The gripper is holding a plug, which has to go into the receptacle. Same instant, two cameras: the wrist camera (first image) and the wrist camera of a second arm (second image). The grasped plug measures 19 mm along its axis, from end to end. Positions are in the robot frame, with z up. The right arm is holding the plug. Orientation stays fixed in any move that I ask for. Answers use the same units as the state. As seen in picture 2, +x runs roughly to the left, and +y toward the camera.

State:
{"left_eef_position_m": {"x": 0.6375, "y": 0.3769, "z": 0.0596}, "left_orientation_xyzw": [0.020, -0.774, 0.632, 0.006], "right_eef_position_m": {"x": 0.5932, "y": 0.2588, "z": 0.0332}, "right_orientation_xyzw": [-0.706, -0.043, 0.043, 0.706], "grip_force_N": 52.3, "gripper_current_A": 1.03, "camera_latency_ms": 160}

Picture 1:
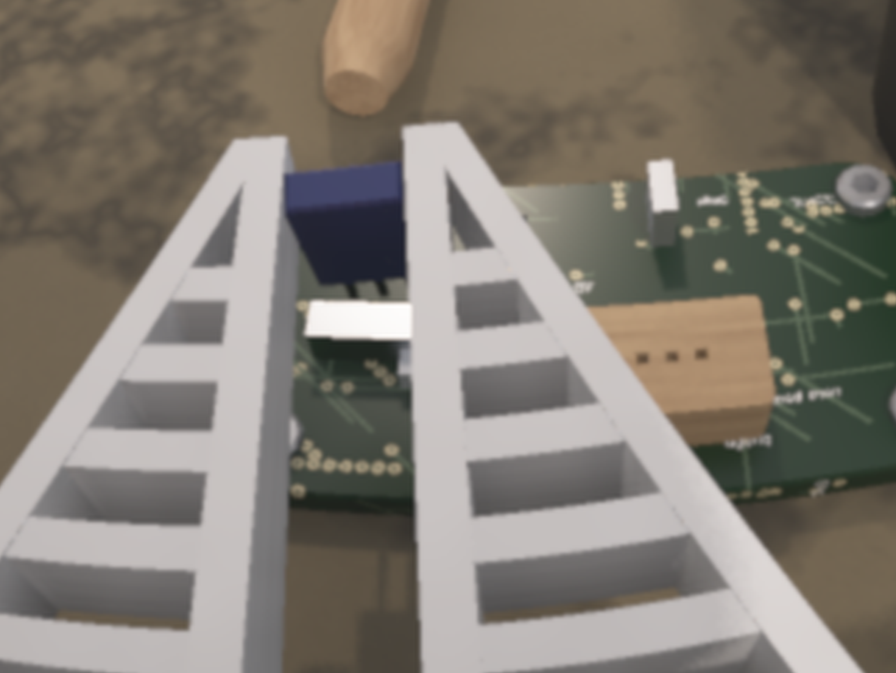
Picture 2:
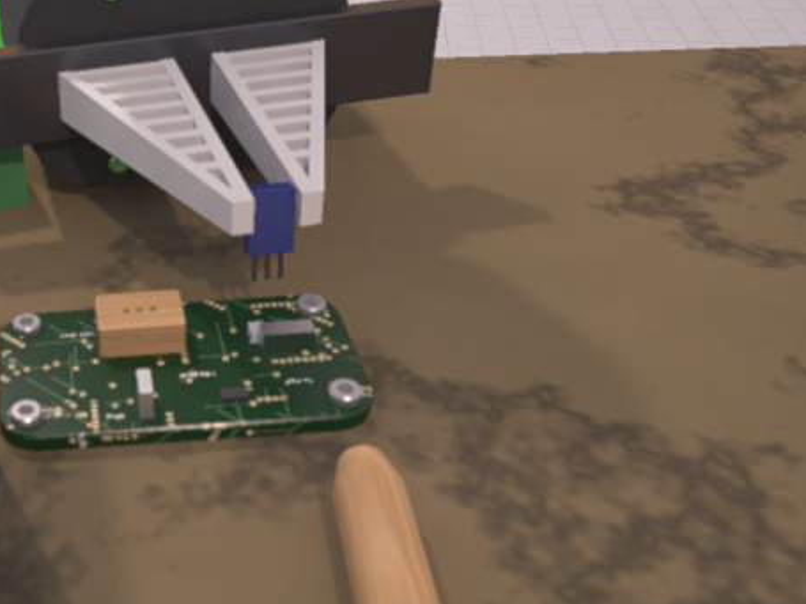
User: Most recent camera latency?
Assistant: 160 ms
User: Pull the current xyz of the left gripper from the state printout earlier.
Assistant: {"x": 0.6375, "y": 0.3769, "z": 0.0596}
